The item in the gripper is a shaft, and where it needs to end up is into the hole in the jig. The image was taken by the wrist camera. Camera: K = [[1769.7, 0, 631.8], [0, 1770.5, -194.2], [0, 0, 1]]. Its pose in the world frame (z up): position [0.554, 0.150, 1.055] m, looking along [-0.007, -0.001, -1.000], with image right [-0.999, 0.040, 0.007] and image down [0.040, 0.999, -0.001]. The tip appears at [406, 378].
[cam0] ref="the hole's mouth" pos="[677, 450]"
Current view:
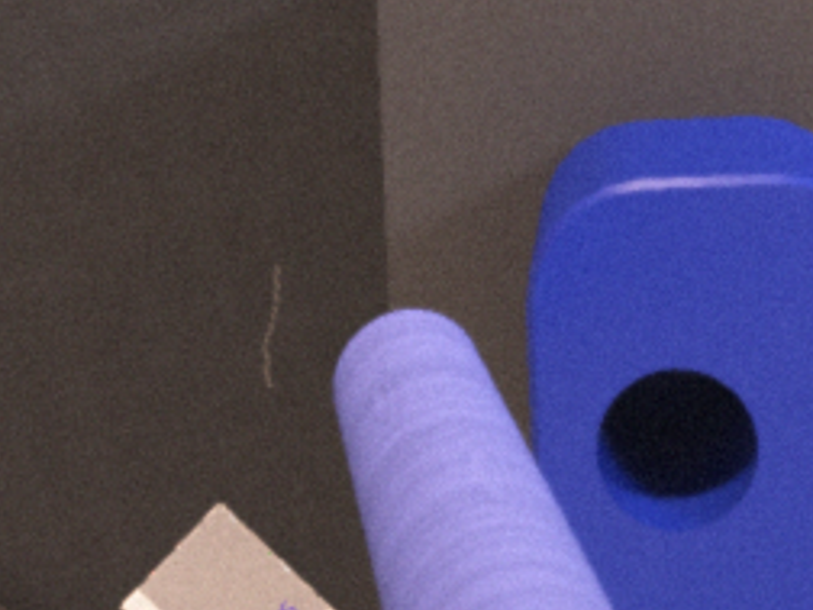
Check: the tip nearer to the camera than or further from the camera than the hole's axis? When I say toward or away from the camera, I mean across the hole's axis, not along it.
nearer
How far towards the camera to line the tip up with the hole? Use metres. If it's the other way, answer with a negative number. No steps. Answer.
-0.005
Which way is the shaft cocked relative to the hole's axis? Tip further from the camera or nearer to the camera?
further
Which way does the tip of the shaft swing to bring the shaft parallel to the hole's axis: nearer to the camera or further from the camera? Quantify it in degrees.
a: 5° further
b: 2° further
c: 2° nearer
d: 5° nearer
c
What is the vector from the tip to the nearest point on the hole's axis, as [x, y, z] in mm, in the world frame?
[-26.4, 9.1, 0.0]
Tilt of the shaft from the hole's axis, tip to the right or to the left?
left
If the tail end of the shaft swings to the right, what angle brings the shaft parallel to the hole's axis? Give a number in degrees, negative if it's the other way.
-13
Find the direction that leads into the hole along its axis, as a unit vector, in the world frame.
[0.00, 0.00, -1.00]
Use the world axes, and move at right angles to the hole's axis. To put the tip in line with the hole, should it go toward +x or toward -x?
-x
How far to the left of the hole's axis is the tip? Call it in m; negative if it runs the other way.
0.028
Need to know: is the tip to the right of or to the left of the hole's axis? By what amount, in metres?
0.028 m left
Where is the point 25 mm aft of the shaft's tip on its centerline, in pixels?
[439, 467]
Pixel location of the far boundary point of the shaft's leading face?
[399, 431]
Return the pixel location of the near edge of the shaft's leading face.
[412, 325]
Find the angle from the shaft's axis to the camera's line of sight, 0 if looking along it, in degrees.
18
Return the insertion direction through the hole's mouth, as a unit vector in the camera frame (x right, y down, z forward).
[-0.01, 0.00, 1.00]
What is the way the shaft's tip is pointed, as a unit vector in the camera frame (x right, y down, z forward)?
[-0.24, 0.01, 0.97]
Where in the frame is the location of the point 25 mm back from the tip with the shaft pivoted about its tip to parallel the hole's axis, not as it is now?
[370, 473]
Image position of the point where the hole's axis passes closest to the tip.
[678, 458]
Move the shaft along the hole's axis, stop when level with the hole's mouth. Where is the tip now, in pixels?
[408, 370]
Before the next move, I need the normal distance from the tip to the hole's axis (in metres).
0.028
